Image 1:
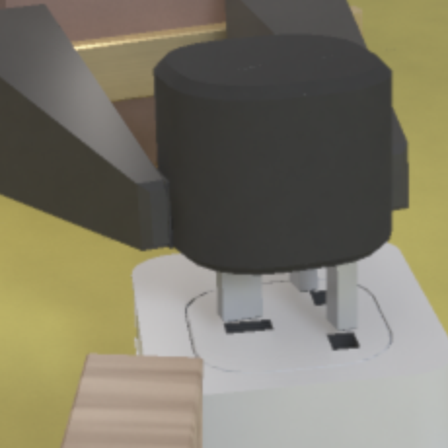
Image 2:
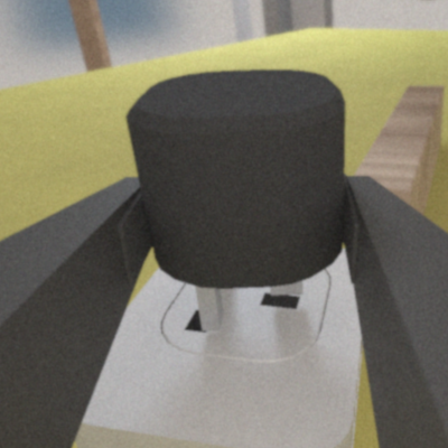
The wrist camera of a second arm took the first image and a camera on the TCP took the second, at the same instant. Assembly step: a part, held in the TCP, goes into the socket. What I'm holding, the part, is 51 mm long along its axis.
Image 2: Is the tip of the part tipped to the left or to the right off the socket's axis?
Right

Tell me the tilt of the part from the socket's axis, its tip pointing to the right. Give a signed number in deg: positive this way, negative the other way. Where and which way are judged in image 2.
2

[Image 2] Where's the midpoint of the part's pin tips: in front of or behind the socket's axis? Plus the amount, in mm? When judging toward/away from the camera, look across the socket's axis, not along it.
In front, 1 mm

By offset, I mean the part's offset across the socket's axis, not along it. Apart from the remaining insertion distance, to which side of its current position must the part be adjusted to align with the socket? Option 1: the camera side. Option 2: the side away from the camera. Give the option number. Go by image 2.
2

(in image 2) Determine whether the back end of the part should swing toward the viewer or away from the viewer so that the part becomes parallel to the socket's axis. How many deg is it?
Away, 1 degree

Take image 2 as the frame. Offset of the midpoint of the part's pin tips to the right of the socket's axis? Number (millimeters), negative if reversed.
2

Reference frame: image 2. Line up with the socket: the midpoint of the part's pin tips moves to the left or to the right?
Left

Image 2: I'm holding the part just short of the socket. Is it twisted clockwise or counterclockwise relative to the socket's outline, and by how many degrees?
Counterclockwise, 11 degrees.

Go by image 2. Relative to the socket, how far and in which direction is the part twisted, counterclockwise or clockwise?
It's twisted 11° counterclockwise.
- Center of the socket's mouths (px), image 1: [286, 323]
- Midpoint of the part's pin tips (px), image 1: [276, 312]
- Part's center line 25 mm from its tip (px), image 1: [274, 190]
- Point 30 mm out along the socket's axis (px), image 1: [279, 178]
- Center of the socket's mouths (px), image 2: [251, 297]
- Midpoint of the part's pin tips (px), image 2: [257, 292]
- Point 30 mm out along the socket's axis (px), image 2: [245, 190]
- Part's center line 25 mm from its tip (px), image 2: [249, 203]
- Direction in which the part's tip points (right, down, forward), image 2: [0.03, 0.88, 0.48]
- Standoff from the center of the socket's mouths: 2 mm
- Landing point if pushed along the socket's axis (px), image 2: [257, 299]
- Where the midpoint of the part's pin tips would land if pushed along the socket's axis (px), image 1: [277, 322]
